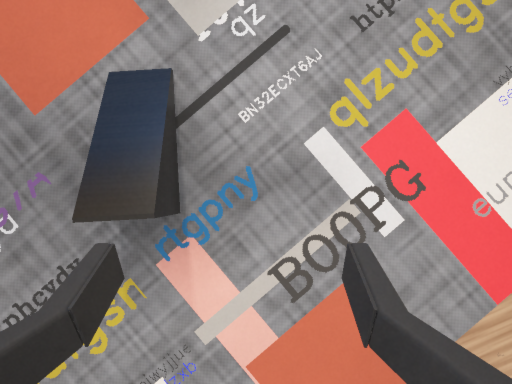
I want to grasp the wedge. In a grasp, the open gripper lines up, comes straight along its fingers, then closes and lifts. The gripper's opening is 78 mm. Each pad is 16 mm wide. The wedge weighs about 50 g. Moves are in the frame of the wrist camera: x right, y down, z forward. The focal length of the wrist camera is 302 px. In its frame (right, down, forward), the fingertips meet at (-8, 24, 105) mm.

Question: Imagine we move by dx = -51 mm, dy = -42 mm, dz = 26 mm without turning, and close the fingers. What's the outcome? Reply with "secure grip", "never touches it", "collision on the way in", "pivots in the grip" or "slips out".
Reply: secure grip

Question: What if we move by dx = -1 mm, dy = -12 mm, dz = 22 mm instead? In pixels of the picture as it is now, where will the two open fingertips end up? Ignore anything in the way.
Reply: (141, 220) and (326, 220)

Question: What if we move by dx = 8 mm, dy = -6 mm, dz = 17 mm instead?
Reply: (157, 237) and (350, 237)
